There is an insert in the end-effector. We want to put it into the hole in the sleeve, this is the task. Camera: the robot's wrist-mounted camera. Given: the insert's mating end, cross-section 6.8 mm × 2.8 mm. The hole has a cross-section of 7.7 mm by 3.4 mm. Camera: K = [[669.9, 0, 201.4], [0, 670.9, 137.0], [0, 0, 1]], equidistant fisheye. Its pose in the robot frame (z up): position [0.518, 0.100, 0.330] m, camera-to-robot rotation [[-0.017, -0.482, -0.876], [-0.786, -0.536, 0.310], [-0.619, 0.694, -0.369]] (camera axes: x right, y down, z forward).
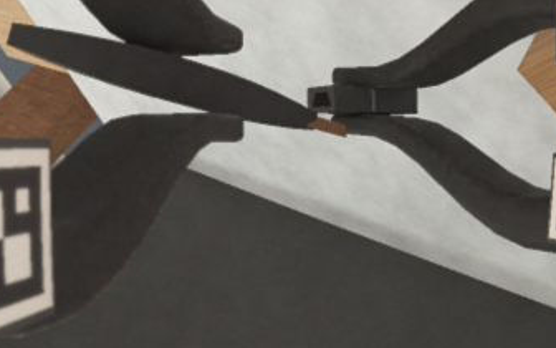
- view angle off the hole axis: 51.9 degrees
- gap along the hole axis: 1.7 mm
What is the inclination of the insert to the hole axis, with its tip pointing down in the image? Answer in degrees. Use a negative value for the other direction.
10.8
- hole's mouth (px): (320, 99)
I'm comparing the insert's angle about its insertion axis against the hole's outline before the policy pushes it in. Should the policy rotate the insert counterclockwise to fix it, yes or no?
Yes.
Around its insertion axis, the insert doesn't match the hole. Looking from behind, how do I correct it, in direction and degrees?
Counter-clockwise by 10.8°
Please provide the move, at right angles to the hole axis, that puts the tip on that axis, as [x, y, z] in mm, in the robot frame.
[-3.0, 9.6, -5.5]
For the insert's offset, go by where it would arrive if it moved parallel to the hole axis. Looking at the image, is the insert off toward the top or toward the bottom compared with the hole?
It's off toward the bottom of the image.
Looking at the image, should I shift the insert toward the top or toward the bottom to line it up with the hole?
Shift it toward the top of the image.
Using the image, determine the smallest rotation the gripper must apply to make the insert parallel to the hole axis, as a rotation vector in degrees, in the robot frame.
[2, -13, 9]
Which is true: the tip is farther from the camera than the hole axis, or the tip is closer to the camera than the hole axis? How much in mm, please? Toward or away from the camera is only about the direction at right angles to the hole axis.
closer, 8.9 mm
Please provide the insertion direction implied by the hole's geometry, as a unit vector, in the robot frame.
[-0.42, -0.55, -0.72]
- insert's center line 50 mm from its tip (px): (172, 79)
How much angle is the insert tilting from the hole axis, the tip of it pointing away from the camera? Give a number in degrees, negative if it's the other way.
12.1
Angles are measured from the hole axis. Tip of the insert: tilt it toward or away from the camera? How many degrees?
Toward, 12.1°
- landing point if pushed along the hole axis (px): (343, 129)
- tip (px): (337, 129)
